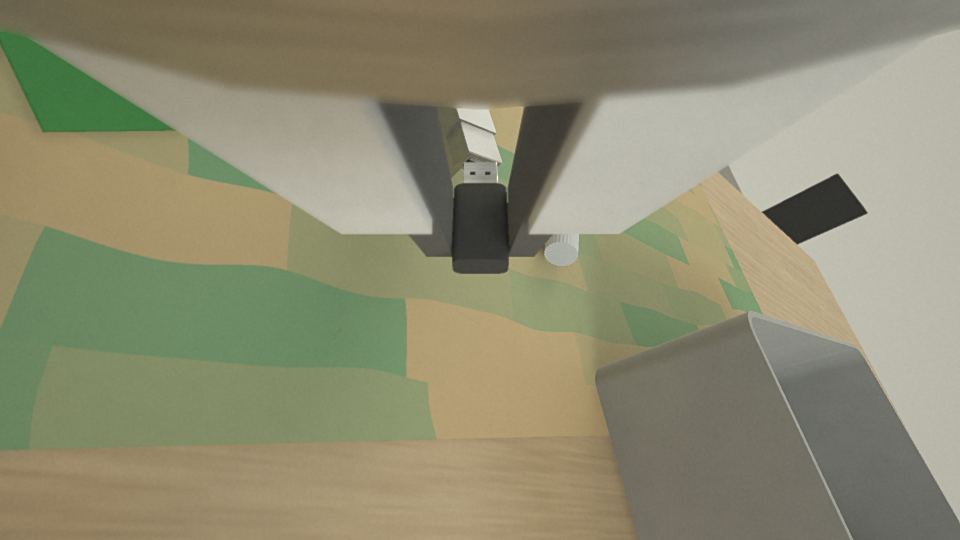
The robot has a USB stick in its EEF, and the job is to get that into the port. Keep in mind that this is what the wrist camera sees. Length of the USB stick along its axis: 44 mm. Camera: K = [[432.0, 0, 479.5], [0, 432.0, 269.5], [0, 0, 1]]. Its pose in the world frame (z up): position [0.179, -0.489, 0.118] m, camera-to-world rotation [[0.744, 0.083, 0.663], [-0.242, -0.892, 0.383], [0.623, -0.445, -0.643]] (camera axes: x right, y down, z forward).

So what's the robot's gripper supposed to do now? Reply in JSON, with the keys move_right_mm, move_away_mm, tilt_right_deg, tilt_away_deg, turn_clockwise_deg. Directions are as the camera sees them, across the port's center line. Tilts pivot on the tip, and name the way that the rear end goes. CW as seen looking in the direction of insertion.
{"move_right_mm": -0.4, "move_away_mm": 4.5, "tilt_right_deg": 12, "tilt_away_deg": 13, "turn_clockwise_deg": 39}
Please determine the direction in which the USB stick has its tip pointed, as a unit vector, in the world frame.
[0.30, 0.95, 0.01]
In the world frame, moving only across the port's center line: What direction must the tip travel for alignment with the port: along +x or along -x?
+x
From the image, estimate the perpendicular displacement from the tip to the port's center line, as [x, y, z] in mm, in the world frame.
[3.2, 0.0, -3.2]
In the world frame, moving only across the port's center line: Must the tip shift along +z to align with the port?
No
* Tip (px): (480, 166)
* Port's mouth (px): (478, 165)
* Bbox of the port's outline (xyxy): [461, 156, 495, 173]
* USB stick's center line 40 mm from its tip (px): (480, 257)
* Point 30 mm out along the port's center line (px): (499, 234)
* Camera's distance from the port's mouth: 16.6 cm
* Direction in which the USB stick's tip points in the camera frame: [0.00, -0.83, 0.55]
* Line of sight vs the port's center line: 54 degrees
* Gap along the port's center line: 4.0 mm
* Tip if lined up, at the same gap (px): (481, 173)
